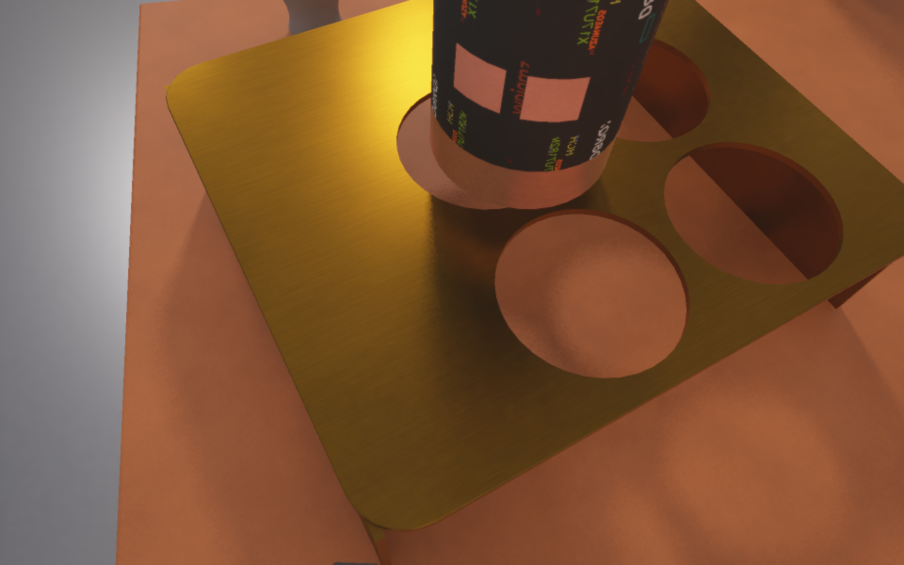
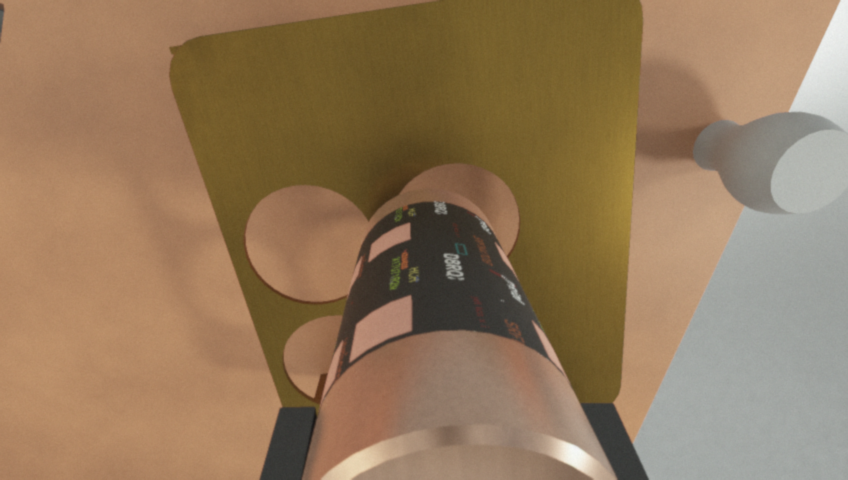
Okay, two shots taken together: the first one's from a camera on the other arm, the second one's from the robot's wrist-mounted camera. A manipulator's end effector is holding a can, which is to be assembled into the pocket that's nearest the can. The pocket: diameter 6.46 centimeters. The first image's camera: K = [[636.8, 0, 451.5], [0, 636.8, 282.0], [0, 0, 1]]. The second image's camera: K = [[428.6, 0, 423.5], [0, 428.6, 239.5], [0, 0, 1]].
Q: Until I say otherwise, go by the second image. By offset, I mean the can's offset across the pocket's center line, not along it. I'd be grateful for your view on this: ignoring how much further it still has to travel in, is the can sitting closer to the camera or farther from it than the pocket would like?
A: farther
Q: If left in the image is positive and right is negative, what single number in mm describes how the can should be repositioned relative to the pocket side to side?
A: -14.7 mm
